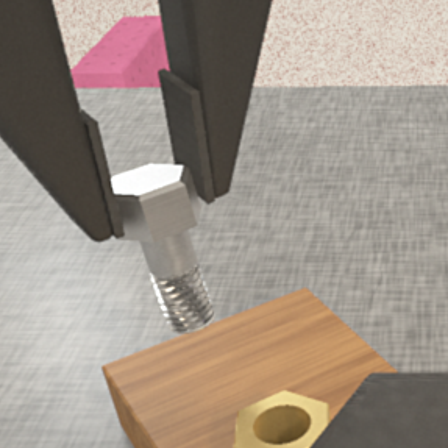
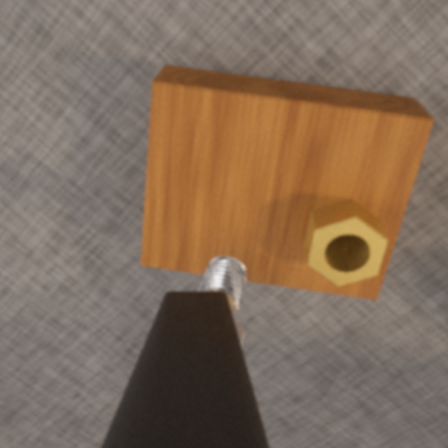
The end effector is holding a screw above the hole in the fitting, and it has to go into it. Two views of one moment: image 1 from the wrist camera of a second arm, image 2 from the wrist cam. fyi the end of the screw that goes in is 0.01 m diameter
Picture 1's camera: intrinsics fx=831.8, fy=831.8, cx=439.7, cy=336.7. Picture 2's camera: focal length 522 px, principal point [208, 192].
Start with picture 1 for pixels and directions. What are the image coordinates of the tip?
[192, 322]
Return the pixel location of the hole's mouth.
[282, 424]
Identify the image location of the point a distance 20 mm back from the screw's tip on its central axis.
[164, 237]
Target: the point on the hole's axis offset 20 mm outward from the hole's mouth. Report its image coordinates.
[268, 345]
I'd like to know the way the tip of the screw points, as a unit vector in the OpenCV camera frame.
[0.11, 0.83, 0.54]
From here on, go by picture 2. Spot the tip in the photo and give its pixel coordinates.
[227, 271]
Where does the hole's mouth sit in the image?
[347, 253]
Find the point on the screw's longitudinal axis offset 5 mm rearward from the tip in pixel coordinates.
[223, 283]
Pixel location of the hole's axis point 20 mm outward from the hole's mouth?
[360, 302]
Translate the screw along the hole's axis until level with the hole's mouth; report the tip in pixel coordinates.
[229, 251]
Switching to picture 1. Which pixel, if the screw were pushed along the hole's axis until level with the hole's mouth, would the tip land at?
[200, 356]
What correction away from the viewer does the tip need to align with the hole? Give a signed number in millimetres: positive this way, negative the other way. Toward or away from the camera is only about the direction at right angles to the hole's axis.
-26.9
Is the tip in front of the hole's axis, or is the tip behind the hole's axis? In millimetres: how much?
26.9 mm behind
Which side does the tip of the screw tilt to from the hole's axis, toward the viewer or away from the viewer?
toward
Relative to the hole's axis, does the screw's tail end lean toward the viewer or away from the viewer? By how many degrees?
6° away
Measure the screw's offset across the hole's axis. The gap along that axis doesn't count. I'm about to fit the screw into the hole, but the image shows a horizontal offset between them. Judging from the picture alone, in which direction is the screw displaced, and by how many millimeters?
Left, 13.5 mm.
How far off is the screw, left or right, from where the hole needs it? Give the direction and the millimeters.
13.5 mm left
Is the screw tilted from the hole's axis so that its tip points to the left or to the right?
right
